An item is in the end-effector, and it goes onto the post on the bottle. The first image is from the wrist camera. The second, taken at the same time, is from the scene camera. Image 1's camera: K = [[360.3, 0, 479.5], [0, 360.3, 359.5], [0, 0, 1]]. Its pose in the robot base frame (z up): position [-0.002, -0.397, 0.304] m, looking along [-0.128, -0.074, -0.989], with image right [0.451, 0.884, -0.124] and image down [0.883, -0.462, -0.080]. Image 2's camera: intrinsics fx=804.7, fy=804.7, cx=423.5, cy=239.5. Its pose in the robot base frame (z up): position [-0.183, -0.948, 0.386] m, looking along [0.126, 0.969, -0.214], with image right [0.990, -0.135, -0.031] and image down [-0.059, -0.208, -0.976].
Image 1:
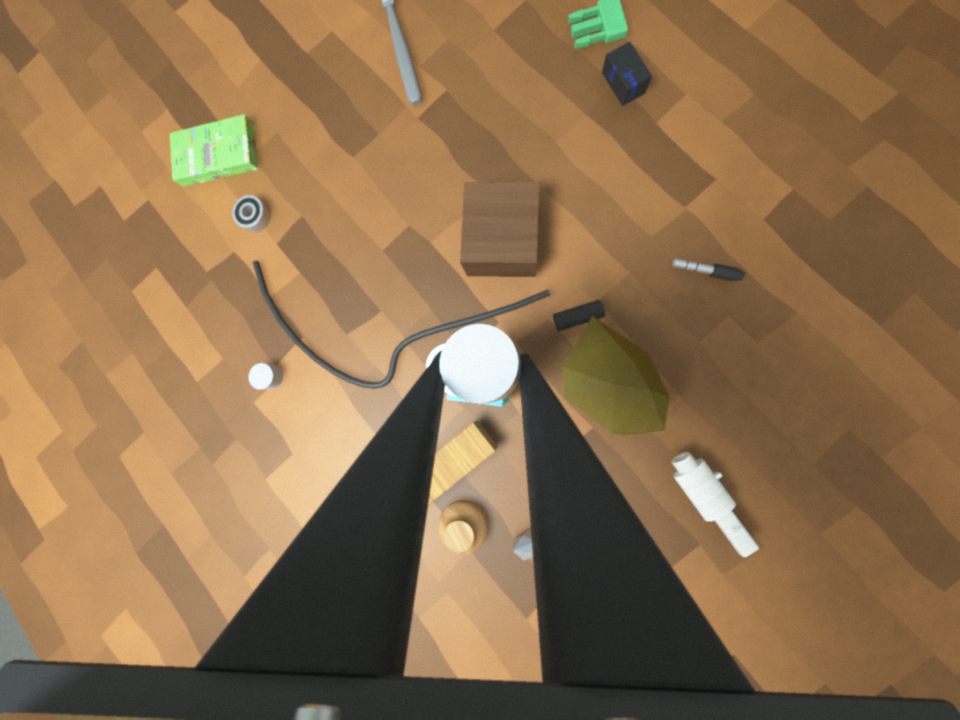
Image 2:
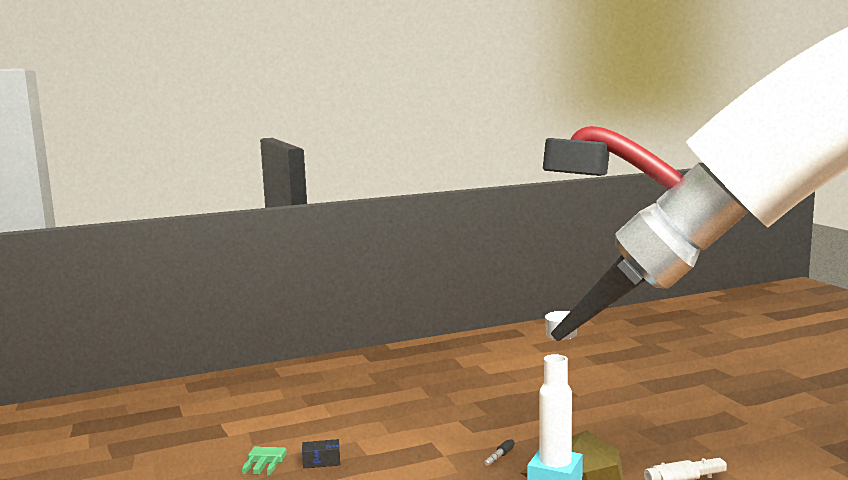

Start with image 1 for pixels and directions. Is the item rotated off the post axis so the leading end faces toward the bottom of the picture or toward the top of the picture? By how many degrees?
Down, 3°

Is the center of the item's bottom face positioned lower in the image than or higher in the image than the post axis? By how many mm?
Lower, 1.5 mm
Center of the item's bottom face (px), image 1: [486, 368]
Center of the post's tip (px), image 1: [448, 366]
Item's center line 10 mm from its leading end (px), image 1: [480, 364]
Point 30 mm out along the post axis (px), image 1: [426, 360]
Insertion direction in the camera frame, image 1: [0.12, 0.08, 0.99]
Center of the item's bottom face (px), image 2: [561, 334]
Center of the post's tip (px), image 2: [555, 358]
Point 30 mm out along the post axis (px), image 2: [555, 318]
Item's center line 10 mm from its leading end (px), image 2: [560, 321]
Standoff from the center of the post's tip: 13.1 mm
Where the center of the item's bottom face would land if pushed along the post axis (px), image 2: [561, 351]
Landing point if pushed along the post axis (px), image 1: [490, 370]
